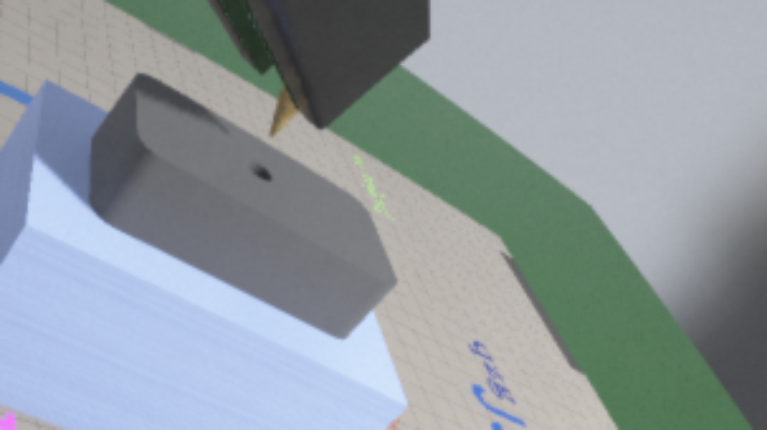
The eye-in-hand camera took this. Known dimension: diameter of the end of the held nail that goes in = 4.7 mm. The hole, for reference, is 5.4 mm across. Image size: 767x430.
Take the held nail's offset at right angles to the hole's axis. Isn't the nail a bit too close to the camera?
No
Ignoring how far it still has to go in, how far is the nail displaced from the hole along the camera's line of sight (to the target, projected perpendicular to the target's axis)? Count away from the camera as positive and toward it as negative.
+3 mm
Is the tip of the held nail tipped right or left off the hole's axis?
Right
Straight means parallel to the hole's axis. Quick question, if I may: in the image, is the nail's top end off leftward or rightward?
It is off 10° leftward.
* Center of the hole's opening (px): x=258, y=170
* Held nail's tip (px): x=270, y=137
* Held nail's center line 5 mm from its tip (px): x=285, y=110
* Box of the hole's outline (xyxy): [245, 159, 272, 181]
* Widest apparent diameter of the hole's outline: 33 px
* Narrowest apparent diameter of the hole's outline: 11 px
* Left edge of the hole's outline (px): x=245, y=159
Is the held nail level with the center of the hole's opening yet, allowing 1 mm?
No
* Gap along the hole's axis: 5 mm
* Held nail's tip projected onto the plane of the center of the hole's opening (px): x=253, y=157
